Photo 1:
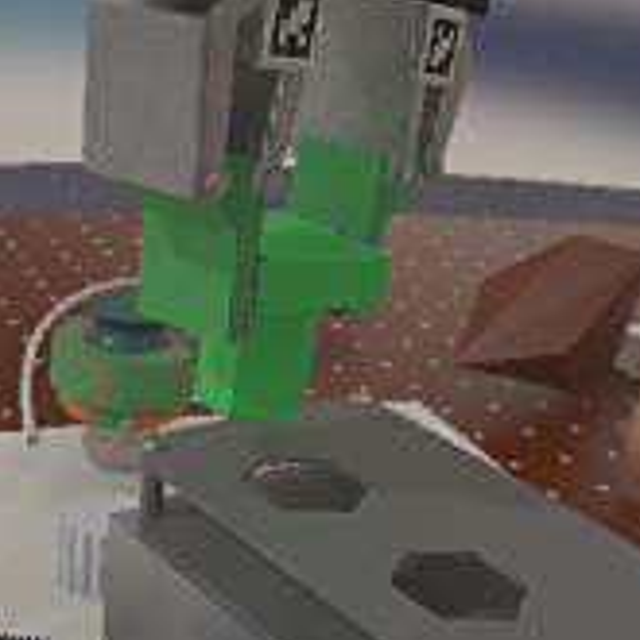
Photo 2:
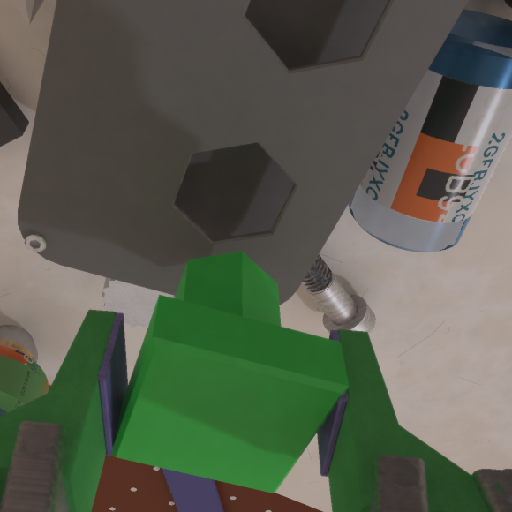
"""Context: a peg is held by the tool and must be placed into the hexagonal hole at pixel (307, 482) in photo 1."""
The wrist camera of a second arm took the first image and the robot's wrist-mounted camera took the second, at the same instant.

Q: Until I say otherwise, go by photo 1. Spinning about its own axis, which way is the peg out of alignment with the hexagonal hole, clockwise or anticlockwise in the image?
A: It's out anticlockwise.

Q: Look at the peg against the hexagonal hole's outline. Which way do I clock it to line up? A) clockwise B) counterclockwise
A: A

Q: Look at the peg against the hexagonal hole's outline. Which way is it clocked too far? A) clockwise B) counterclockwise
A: B

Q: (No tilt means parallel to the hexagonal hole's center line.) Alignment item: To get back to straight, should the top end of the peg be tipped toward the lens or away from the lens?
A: The top end should be tipped 2° toward the lens.

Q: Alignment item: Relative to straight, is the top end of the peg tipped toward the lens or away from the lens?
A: The top end is tipped 2° away from the lens.

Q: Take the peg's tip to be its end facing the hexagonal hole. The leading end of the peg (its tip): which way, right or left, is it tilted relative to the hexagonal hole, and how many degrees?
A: Left, 2°

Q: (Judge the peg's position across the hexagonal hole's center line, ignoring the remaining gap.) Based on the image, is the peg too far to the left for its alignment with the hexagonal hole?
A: Yes

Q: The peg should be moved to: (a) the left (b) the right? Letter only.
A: b

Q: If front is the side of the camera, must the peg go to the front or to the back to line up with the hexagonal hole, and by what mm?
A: To the front, 9.8 mm.

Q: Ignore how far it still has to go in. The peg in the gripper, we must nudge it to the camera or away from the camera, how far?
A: To the camera, 9.8 mm.
